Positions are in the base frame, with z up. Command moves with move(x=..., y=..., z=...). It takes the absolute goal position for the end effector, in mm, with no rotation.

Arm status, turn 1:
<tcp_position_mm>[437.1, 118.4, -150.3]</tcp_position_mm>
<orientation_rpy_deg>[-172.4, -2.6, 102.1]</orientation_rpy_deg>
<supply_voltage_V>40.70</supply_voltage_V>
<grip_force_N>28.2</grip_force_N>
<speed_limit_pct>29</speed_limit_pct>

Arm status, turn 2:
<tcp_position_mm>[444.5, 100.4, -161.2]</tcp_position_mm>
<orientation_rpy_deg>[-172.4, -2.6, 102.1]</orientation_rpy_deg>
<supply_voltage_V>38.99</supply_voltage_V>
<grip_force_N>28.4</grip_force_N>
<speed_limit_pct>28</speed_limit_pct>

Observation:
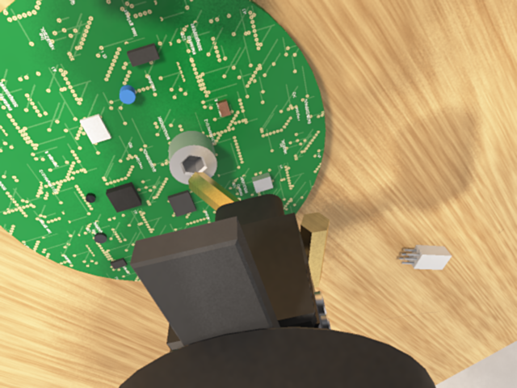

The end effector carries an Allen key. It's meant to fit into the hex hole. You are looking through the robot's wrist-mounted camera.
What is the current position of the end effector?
[444.5, 100.4, -161.2]

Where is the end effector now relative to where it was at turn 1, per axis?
[7.4, -18.0, -10.9]

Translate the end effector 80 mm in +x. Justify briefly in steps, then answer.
Now at [444.5, 100.4, -161.2]
Move by [80.0, 0.0, 0.0]
x: 444.5 + 80.0 = 524.5
y: 100.4 + 0.0 = 100.4
z: -161.2 + 0.0 = -161.2
=> move(x=524.5, y=100.4, z=-161.2)

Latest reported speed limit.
28%

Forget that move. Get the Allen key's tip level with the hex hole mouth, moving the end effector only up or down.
move(x=444.5, y=100.4, z=-163.0)
